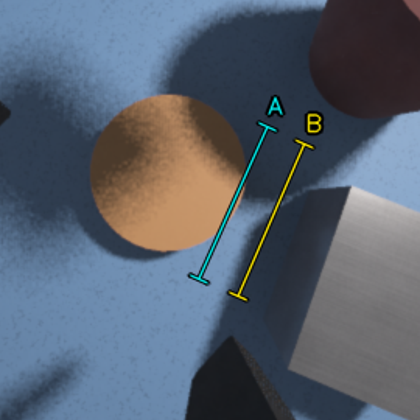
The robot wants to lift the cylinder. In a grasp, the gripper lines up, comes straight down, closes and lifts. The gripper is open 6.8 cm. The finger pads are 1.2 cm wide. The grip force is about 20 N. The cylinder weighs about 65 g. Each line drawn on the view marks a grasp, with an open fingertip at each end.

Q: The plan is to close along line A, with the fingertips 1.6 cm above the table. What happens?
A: It slips out as the fingers close.
